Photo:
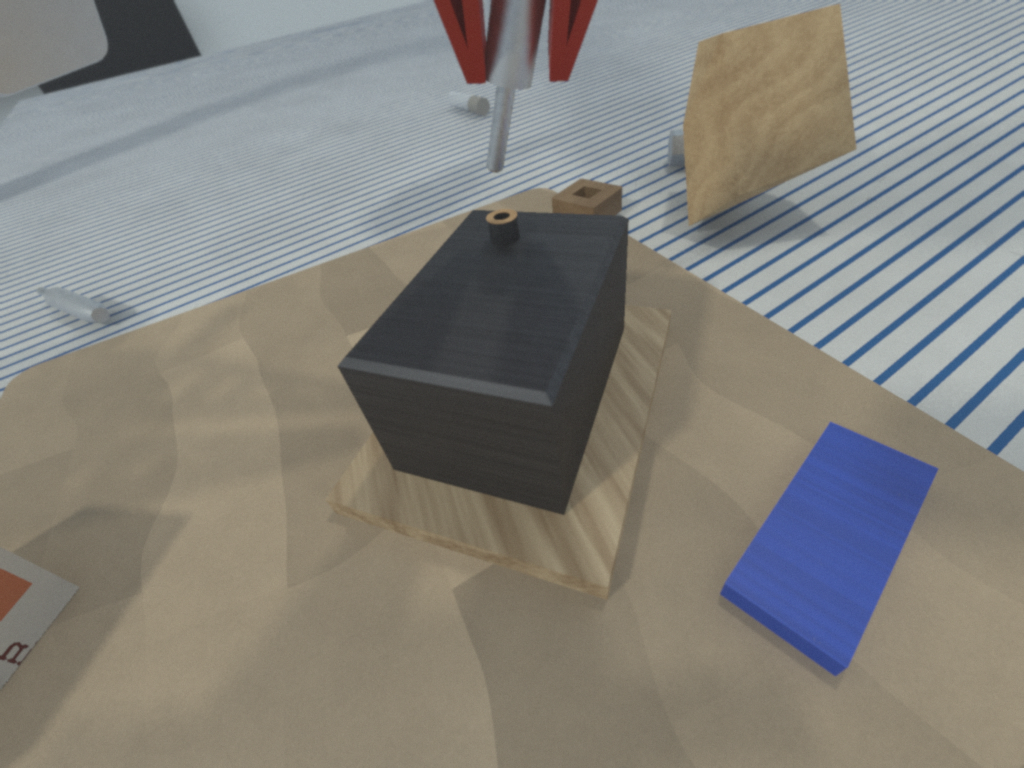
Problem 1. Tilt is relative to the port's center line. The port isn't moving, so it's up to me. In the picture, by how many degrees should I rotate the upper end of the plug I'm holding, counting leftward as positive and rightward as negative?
17°
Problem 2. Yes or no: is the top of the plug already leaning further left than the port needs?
no
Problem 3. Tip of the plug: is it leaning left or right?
Left.
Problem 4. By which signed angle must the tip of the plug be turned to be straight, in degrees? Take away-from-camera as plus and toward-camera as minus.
-4°
